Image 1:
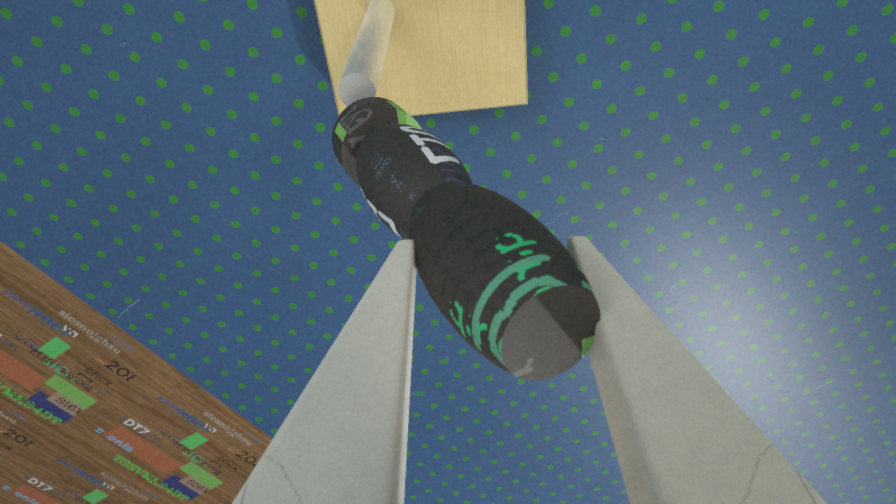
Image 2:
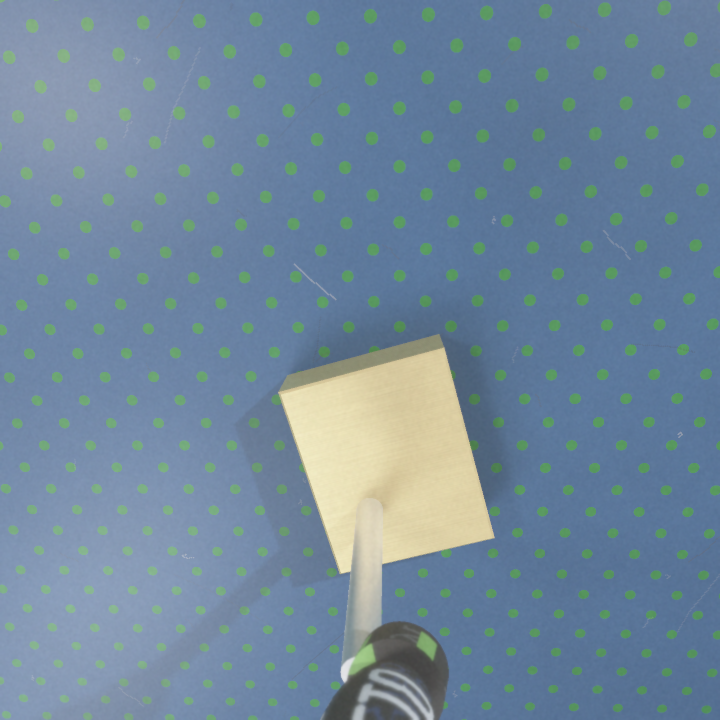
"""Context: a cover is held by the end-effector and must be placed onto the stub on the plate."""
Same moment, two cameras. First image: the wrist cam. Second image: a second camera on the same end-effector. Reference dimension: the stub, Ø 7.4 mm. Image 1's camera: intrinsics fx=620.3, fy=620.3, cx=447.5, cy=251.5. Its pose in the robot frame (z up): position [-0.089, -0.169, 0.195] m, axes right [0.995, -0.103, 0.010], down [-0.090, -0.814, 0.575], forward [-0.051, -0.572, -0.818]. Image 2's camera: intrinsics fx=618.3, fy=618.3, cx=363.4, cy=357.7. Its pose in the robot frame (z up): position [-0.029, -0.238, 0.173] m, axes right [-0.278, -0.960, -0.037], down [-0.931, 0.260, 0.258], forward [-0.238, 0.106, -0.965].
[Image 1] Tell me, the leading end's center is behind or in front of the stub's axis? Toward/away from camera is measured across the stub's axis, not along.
behind
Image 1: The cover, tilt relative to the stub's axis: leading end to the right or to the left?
left
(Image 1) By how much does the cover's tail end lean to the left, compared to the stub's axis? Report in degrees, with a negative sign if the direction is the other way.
-17
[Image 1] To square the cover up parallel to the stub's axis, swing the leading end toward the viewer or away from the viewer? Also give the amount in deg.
toward, 13°
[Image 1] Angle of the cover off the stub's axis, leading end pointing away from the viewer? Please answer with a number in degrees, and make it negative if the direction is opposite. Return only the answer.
13
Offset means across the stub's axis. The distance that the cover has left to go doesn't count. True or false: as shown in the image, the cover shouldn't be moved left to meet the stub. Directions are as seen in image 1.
False
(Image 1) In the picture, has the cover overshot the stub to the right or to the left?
It has overshot to the right.
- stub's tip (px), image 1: x=356, y=91
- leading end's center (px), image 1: x=372, y=137
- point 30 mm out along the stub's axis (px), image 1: x=335, y=161
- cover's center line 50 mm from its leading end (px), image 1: x=470, y=245
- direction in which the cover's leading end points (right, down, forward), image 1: [-0.36, -0.44, 0.82]
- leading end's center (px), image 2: x=403, y=667
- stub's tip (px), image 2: x=360, y=673
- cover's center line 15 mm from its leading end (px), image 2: x=388, y=708
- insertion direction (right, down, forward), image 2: [0.04, -0.26, 0.97]
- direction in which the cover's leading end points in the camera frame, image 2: [0.21, 0.08, 0.97]
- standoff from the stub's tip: 3.0 mm
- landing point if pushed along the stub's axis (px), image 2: x=402, y=655
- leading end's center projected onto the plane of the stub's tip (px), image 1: x=373, y=131
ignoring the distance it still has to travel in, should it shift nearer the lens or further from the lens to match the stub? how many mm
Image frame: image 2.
further from the lens, 4.2 mm
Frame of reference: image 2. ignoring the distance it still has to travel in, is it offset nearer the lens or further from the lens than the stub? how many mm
nearer the lens, 4.2 mm
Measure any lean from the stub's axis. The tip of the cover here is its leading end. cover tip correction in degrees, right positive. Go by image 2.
-10
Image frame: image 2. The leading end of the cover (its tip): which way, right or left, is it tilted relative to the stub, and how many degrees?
Right, 10°
